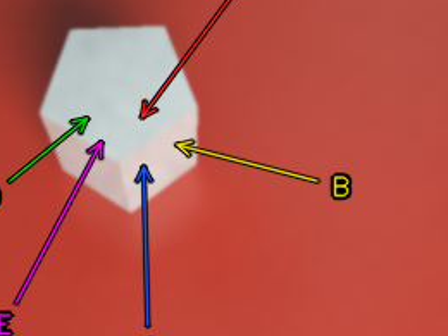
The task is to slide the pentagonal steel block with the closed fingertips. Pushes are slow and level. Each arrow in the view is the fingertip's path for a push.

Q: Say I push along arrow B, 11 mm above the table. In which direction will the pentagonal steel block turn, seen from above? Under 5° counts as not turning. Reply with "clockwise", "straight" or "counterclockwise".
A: straight

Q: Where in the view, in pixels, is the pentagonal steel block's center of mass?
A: (124, 118)

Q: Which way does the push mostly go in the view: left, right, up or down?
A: left

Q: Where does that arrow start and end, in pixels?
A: From (317, 180) to (177, 145)
